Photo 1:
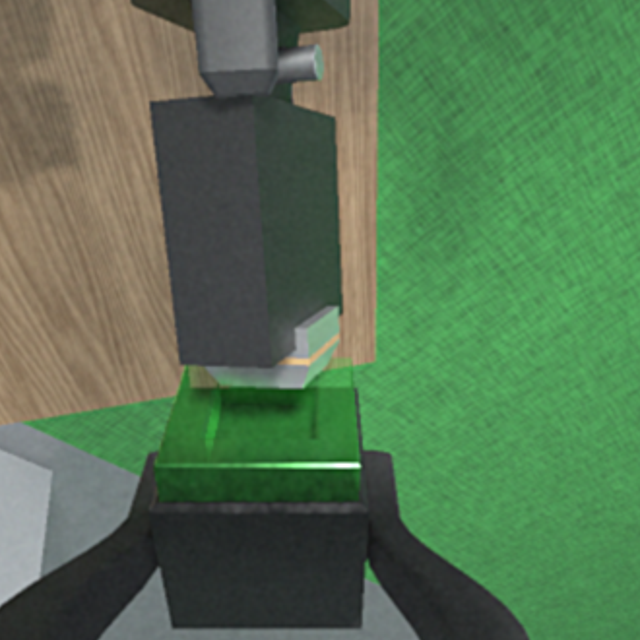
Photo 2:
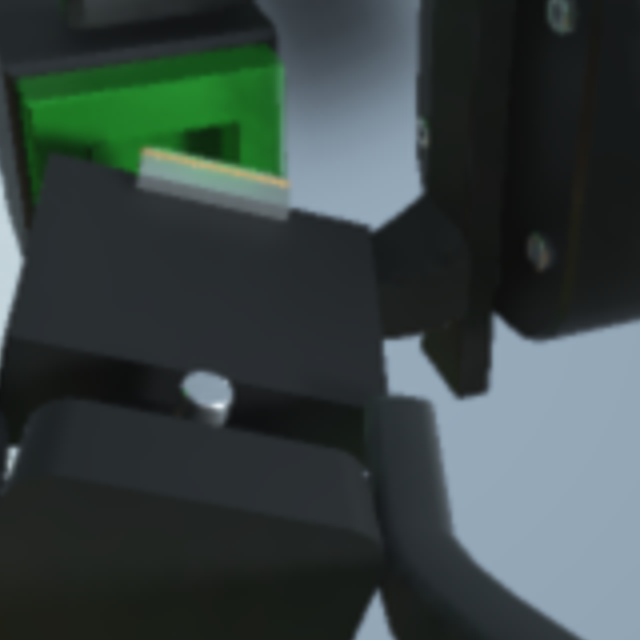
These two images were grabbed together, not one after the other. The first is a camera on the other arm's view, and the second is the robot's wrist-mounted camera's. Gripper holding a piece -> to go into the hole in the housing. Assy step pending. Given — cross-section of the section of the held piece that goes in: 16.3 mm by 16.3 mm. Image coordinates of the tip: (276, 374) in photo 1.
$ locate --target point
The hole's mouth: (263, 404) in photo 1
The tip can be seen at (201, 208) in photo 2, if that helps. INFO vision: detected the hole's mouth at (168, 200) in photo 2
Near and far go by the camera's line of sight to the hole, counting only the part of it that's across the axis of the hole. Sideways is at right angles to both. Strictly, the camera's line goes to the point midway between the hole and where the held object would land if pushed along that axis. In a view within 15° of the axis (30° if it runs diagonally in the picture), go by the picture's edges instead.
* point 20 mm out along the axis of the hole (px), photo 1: (257, 293)
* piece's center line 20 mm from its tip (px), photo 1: (266, 243)
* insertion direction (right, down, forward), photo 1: [0.00, 0.83, 0.56]
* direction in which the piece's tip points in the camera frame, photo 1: [0.05, 0.95, 0.30]
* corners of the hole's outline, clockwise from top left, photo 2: (91, 148), (233, 125), (239, 249), (105, 273)
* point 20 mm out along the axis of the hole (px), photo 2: (212, 285)
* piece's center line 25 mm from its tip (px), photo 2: (192, 341)
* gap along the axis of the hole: 7.3 mm
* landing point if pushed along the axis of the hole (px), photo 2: (185, 180)
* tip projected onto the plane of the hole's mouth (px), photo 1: (277, 412)
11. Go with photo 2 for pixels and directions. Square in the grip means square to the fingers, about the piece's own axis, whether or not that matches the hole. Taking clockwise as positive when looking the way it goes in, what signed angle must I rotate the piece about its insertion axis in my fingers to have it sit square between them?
-16°
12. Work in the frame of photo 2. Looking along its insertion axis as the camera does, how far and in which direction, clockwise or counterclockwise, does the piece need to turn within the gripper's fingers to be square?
It needs to turn 16° counterclockwise in the fingers.
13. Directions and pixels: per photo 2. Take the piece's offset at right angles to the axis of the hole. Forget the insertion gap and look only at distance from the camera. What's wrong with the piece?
Too close to the camera.
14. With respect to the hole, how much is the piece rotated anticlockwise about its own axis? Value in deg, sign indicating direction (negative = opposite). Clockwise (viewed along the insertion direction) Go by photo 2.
-16
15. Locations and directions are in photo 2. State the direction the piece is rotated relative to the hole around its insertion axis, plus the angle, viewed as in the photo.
clockwise, 16°
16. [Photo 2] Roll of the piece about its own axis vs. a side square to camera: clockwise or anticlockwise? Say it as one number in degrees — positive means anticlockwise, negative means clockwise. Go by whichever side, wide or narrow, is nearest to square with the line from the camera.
-10
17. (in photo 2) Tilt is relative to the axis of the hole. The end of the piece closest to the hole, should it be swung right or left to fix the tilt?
It should be swung left.
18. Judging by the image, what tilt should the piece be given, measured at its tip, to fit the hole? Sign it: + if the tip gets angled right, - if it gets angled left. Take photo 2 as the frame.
-17°
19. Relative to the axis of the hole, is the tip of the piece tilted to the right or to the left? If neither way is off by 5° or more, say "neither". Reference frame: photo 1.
neither
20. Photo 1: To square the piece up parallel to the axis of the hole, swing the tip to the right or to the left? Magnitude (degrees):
1° left
